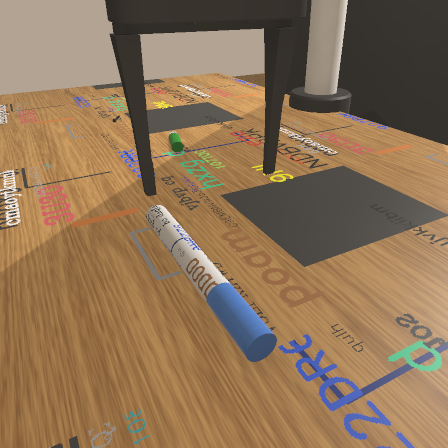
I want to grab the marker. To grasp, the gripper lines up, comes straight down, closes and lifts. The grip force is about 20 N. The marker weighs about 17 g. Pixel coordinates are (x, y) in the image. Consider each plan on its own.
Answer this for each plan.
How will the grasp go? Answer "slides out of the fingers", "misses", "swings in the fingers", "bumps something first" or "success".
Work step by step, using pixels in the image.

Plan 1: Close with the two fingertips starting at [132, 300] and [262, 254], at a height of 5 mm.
Way in: clear.
The fingers overlap it by 11 mm from their tips.
Width at the pads: 15 mm
Once gripped, the pads press on it head-on.
Weight: about 17 g
Center of mass: [197, 266], 7 mm horizontally from the middle of where it's gripped
The pads can hold that.
Answer: success

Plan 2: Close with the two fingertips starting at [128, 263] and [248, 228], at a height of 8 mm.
Way in: clear.
The fingers overlap it by 8 mm from their tips.
Width at the pads: 16 mm
Once gripped, the pads press on it about 5° from head-on.
Weight: about 17 g
Center of mass: [197, 266], 21 mm horizontally from the middle of where it's gripped
The pads can hold that.
Answer: success

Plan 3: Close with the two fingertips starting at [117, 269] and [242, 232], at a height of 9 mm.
Way in: clear.
The fingers overlap it by 8 mm from their tips.
Width at the pads: 15 mm
Once gripped, the pads press on it about 5° from head-on.
Weight: about 17 g
Center of mass: [197, 266], 19 mm horizontally from the middle of where it's gripped
The pads can hold that.
Answer: success
